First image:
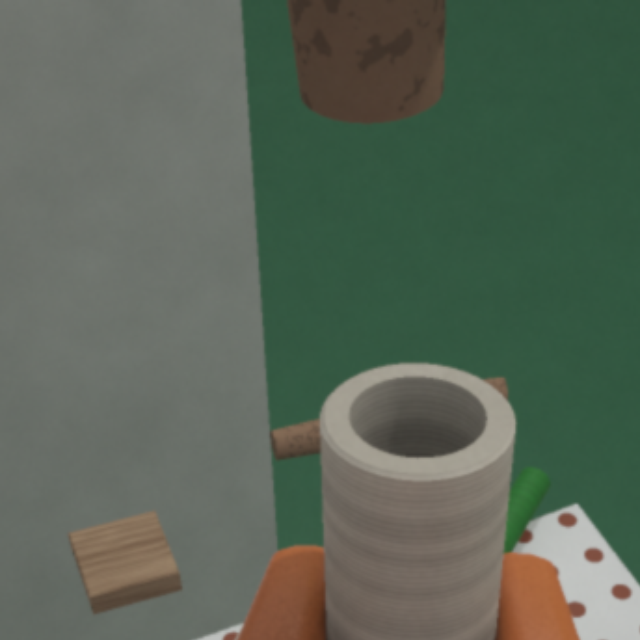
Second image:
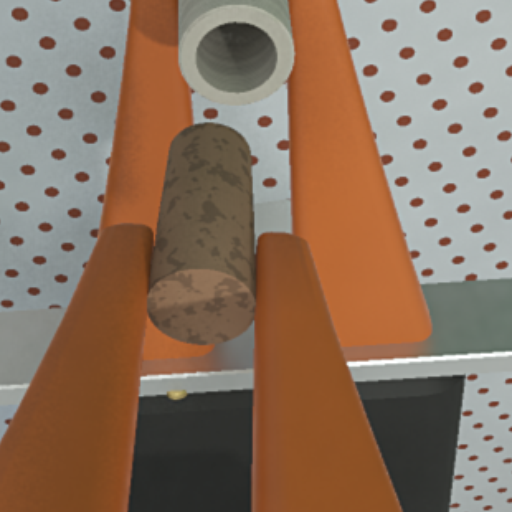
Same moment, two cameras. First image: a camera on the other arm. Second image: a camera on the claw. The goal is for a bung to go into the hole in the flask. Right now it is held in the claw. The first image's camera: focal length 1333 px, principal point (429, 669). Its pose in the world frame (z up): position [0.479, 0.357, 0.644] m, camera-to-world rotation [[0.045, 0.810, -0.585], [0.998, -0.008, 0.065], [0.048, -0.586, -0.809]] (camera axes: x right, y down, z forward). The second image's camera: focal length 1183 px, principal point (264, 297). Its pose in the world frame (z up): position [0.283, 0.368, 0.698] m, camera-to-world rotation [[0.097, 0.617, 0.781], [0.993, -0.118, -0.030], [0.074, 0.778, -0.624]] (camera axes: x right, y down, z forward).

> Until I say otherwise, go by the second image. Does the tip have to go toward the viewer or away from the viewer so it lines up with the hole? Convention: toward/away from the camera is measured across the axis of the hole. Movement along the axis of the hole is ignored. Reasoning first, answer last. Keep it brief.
The second image: tip at (210, 155), hole at (236, 58)
The first image: tip at (371, 89), hole at (418, 415)
Let g be the gap along the axis, d the offset away from the second image's camera, and s the offset to the right in the second image
s ≈ -4.2 mm
In the second image it looks 11.8 mm out along the axis: 0.53 g + 0.85 d + 0.02 s = 11.8
In the first image it looks 23.2 mm out along the axis: 0.82 g - 0.58 d - 0.02 s = 23.2
Solving: g = 26.4 mm, d = -2.5 mm
Answer: Away
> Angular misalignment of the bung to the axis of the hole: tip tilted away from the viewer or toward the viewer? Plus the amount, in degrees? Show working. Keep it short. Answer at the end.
If it were straight, the bung would be seen about 36° from end-on
It's seen about 39° from end-on
Its tail end leans 39 - 36 = 3° away from the viewer, so its tip points toward the viewer
Answer: Toward, 3°
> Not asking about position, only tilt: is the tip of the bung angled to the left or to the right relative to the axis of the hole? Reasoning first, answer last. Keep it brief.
Tip at (210, 155)
20 mm back along its center line: (203, 266)
If it were straight, that would be at (213, 260)
The difference has a component of 9.8 px to the left
At about 8.76 px/mm, that's 9.8 / 8.76 = 1.1 mm
Its tail end leans asin(1.1 / 20) = 3° that way, so its tip points to the right
Answer: Right
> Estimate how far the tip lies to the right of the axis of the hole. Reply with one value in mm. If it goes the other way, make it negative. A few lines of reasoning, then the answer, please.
Tip at (210, 155), hole at (236, 58)
Gap along the axis ≈ 26.5 mm
Pushed straight in, it lands at (206, 44)
Its miss has a component of 29.1 px to the left
Scale that way ≈ 6.98 px/mm
Offset = 29.1 / 6.98 = 4.2 mm
Answer: -4.2
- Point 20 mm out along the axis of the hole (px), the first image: (425, 194)
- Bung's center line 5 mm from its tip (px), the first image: (367, 18)
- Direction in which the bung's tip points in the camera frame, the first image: [0.02, 0.66, 0.75]
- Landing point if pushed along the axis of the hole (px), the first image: (371, 396)
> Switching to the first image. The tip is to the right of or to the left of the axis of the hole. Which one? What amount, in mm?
Left, 4.0 mm
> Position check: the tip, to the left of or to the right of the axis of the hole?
Left
